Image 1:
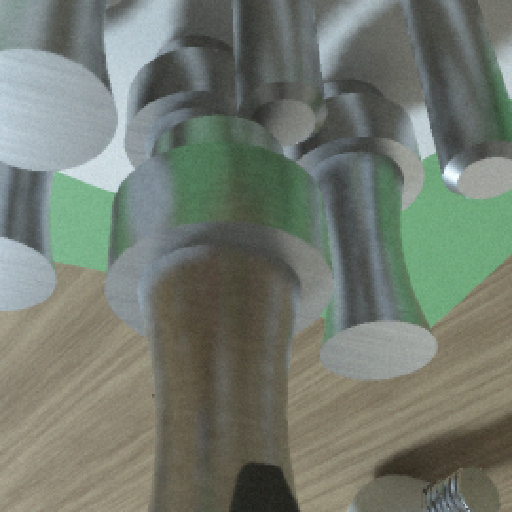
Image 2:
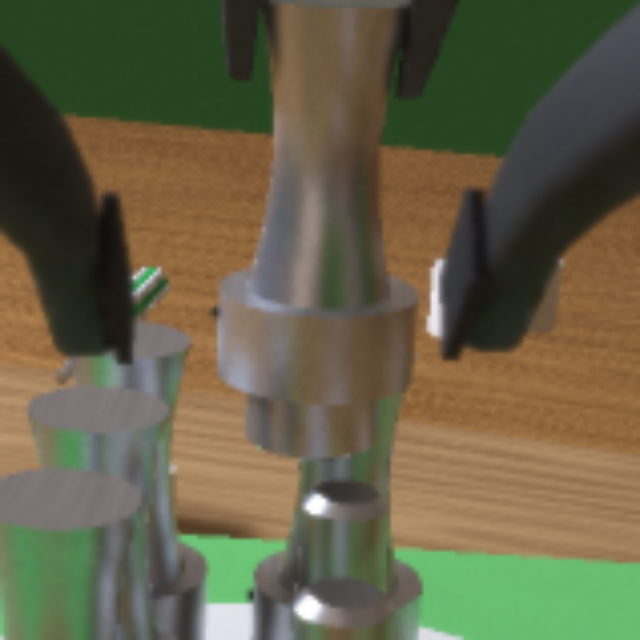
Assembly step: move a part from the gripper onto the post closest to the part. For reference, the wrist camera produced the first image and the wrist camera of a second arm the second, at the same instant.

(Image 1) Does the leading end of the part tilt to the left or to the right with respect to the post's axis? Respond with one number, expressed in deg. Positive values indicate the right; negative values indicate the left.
0
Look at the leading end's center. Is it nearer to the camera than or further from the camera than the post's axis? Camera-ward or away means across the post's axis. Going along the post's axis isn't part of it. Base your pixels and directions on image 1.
Further
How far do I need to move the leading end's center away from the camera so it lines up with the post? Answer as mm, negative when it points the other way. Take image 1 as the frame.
-2.2
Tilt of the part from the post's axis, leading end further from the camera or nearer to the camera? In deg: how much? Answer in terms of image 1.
0°
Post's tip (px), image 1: (282, 123)
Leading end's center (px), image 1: (216, 163)
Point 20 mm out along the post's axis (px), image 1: (290, 217)
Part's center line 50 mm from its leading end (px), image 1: (221, 452)
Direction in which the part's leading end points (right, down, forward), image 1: [0.01, -0.79, 0.61]
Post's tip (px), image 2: (346, 492)
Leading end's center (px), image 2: (310, 437)
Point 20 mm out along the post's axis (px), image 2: (354, 376)
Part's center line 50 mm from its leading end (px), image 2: (327, 138)
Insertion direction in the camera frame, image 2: [-0.03, 0.93, 0.38]
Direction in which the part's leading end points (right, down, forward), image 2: [-0.03, 0.93, 0.38]
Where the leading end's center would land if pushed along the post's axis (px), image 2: (308, 470)
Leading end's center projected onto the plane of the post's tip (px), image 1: (216, 137)
